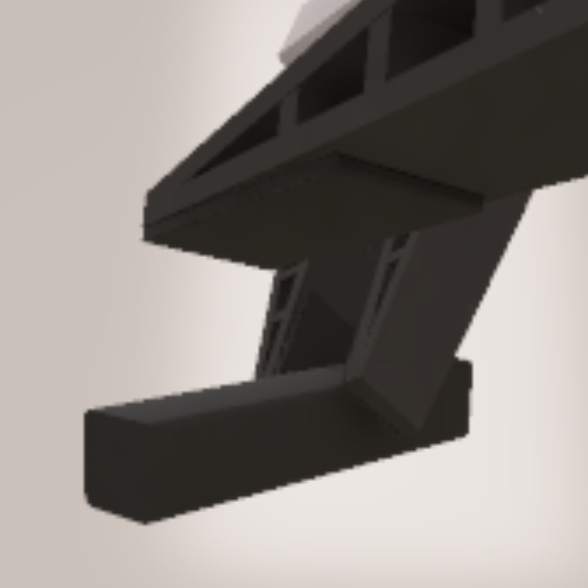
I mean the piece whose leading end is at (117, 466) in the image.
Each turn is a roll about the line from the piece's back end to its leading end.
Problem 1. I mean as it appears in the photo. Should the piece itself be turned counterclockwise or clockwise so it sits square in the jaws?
counterclockwise
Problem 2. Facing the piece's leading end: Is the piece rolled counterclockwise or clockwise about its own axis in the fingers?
clockwise
